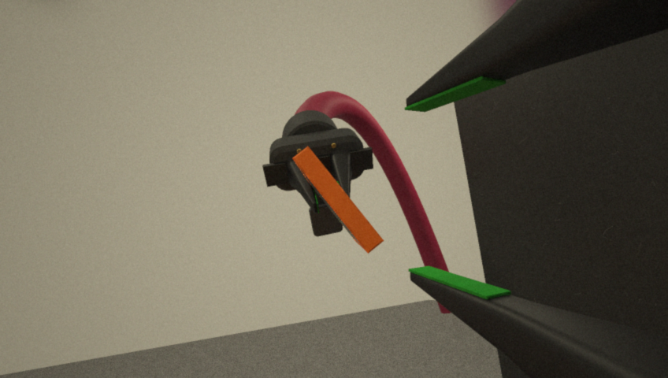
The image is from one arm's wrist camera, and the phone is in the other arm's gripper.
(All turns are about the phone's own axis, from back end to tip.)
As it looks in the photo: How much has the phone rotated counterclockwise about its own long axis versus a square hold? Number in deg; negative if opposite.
28

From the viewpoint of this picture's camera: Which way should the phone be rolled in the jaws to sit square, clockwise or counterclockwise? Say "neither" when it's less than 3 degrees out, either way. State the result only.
clockwise

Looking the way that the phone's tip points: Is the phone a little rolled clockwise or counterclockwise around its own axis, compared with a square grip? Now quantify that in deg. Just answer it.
28 degrees clockwise

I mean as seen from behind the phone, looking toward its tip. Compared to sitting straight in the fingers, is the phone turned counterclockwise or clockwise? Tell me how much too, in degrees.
28 degrees clockwise
